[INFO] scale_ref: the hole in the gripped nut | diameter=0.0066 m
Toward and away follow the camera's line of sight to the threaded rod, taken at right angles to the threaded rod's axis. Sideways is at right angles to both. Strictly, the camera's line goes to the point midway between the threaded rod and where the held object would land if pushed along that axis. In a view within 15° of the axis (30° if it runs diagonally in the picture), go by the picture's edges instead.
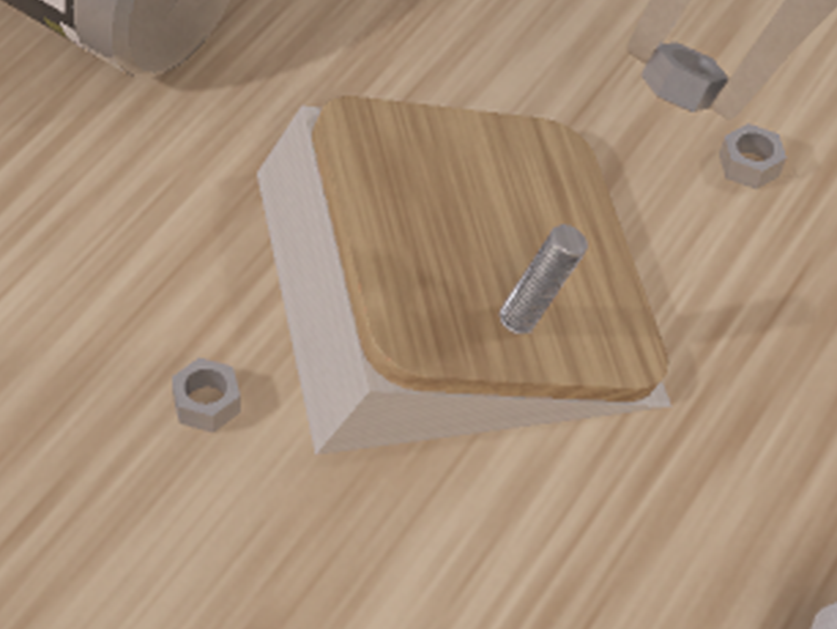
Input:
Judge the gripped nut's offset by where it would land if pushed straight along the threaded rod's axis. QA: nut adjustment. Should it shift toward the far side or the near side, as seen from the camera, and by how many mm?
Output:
Near side, 9.6 mm

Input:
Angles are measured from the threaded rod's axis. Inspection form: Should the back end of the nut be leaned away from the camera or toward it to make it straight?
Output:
The back end should be leaned 14.4° toward the camera.

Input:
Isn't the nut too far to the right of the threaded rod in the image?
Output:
Yes

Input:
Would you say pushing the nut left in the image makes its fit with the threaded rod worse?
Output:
No
